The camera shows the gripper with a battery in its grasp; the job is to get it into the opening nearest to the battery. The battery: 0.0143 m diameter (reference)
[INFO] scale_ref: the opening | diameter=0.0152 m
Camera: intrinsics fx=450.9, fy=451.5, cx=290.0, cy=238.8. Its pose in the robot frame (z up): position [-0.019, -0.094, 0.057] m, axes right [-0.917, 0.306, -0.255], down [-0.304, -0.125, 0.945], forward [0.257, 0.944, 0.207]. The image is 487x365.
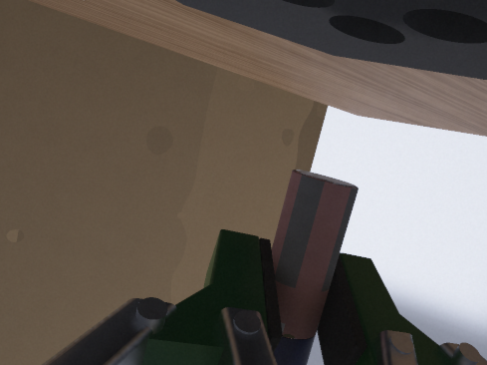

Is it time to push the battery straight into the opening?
Yes. It's lined up and straight, so slide it straight in.

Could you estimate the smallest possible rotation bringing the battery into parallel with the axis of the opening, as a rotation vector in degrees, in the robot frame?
[0, 0, 0]

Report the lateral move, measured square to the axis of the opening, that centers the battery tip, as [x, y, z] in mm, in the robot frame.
[0.0, 0.1, 0.0]

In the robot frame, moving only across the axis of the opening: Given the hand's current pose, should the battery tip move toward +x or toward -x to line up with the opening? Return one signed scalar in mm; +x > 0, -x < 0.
0.0

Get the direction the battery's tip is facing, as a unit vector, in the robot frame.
[0.00, 0.00, -1.00]
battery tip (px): (325, 177)
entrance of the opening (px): (366, 30)
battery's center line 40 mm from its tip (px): (277, 350)
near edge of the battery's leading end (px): (325, 179)
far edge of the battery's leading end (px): (326, 175)
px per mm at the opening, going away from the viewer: 1.4
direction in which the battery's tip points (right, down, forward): [0.25, -0.94, -0.21]
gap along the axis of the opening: 29.3 mm
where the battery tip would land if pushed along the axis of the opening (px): (366, 30)
